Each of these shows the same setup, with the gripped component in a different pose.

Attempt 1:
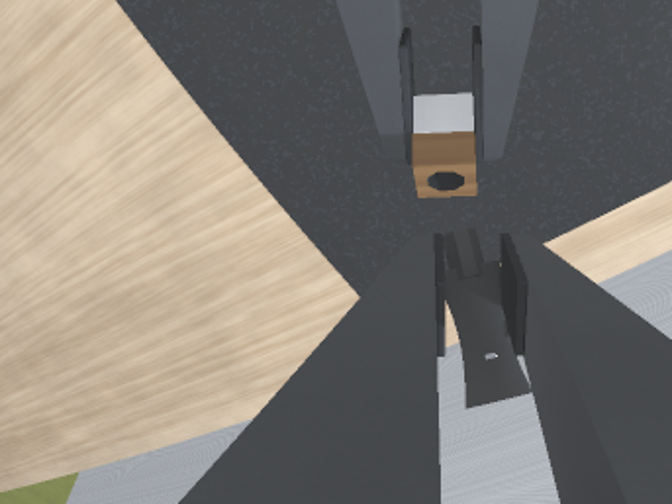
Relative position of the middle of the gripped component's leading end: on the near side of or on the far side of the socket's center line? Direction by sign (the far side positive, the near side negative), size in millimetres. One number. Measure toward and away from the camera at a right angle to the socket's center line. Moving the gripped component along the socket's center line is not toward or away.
-0.2

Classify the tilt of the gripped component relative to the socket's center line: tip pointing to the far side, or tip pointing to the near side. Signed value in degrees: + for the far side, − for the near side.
-11
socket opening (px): [445, 181]

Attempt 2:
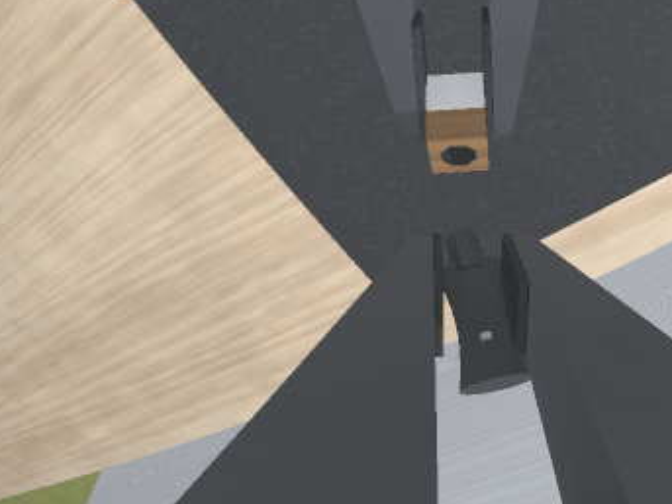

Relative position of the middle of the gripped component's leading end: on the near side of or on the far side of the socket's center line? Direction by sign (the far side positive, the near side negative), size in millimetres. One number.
0.4

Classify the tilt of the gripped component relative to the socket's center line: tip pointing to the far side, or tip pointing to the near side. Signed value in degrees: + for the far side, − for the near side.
14
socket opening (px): [458, 156]

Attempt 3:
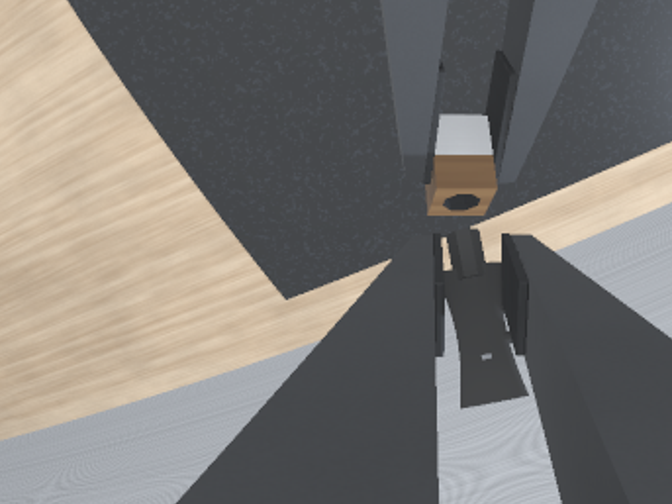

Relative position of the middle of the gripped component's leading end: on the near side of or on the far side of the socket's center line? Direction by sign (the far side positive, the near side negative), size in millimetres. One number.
-7.0

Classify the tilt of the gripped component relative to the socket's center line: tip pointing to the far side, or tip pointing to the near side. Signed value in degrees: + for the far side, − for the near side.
-6
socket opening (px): [461, 202]

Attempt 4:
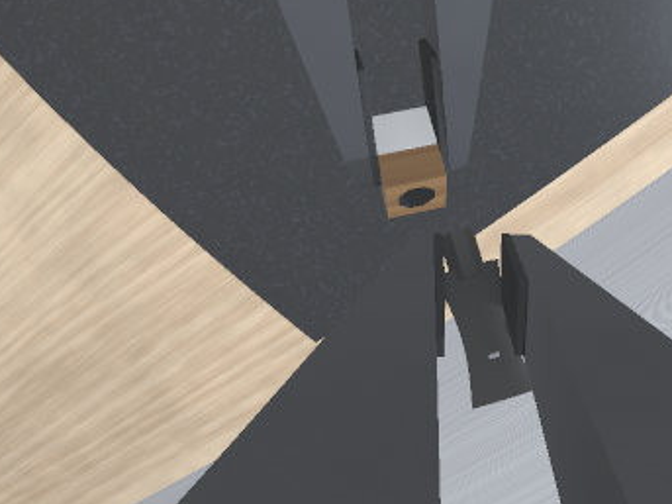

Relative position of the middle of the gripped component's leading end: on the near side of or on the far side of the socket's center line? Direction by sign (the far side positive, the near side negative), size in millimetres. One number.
-1.8

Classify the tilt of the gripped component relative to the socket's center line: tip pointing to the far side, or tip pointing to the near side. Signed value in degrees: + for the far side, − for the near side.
-12
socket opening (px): [416, 197]

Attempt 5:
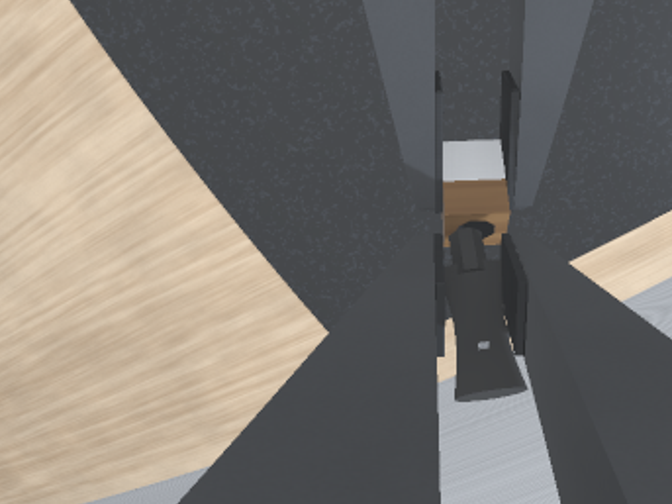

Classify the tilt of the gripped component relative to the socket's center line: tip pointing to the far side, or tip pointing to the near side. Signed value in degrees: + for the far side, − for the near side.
3
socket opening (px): [475, 230]

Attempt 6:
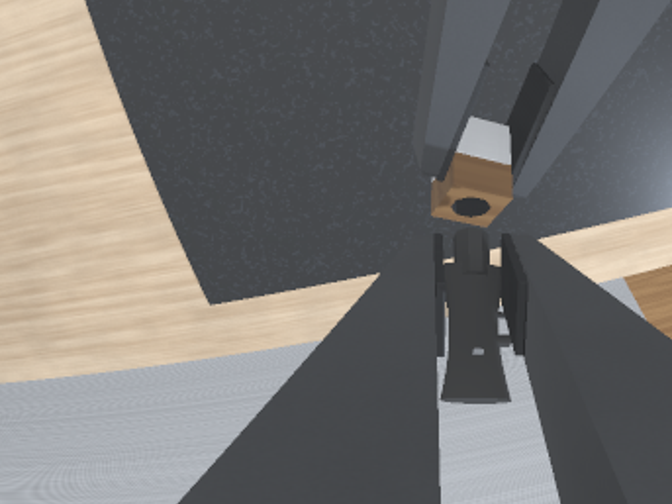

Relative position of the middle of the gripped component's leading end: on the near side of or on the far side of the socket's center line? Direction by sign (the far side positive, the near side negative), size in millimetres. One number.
1.7

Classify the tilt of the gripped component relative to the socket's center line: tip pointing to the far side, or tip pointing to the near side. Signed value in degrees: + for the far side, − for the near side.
-1
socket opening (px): [470, 207]

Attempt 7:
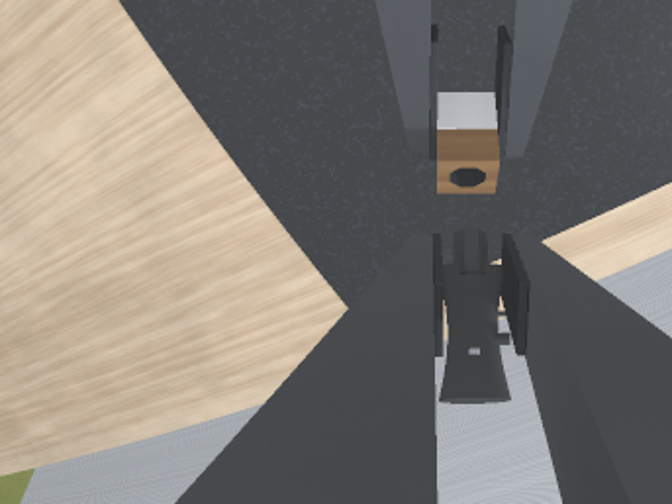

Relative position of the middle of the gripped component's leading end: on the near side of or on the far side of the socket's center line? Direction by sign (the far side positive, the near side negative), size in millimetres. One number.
0.0

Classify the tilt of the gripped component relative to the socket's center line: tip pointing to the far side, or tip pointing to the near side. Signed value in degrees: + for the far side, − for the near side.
0
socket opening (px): [467, 177]

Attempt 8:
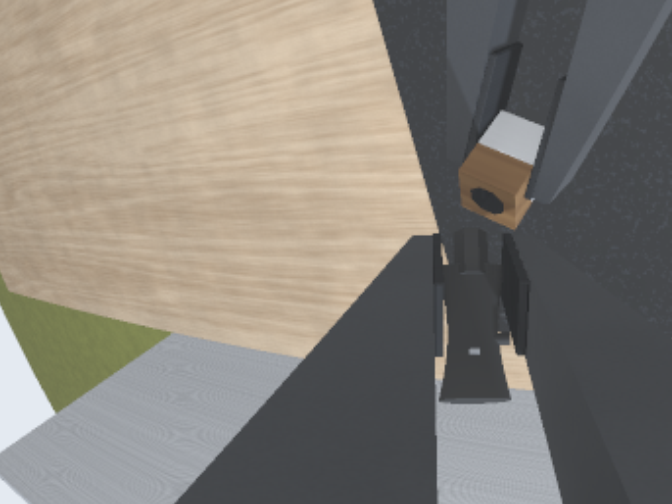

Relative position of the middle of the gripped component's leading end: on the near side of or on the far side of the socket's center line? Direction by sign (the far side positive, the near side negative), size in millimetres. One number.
3.4
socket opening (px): [487, 201]
